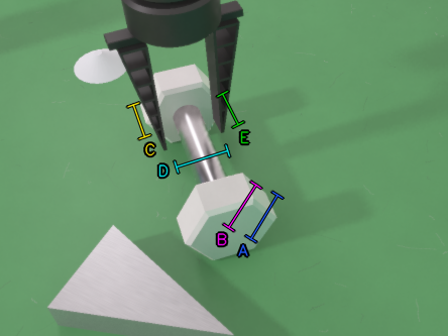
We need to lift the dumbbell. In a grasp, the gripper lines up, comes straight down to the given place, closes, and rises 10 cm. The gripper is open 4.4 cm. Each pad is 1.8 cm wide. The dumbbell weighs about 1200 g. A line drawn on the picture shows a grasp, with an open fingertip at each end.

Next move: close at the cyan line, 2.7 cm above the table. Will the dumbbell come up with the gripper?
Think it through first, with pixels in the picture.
Open fingertips: (176, 167) and (227, 150)
Way in: clear.
The fingers overlap it by 1.5 cm from their tips.
Width at the pads: 2.4 cm
Once gripped, the pads press on it head-on.
Weight: about 1200 g
Center of mass: (202, 156), 0.0 cm horizontally from the middle of where it's gripped
The pads can hold that.
Answer: Yes.
